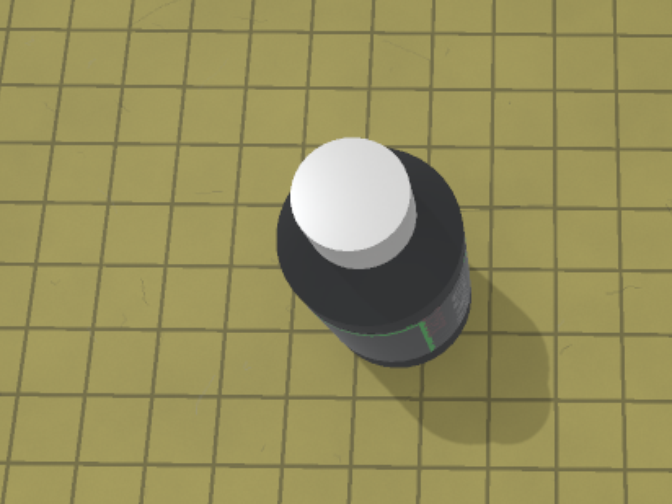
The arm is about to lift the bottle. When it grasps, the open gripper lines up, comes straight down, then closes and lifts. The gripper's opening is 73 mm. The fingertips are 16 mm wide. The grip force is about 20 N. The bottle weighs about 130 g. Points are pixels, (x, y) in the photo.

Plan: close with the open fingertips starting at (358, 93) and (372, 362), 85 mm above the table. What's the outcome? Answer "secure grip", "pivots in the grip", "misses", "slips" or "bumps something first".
secure grip
